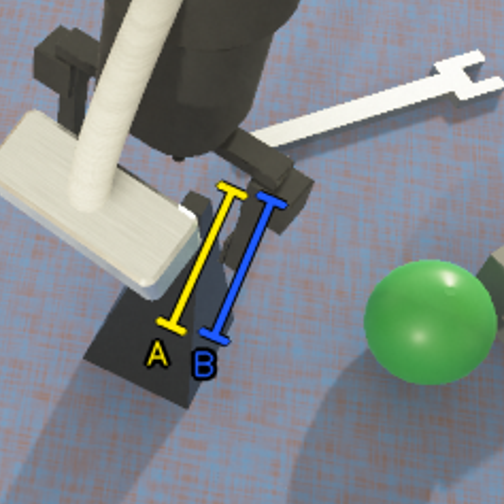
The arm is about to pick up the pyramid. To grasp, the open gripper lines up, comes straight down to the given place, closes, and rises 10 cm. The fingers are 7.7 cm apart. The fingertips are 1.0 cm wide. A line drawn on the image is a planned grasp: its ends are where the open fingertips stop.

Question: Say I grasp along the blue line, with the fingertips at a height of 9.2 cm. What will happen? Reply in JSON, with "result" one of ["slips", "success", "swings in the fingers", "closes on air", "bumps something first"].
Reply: {"result": "closes on air"}
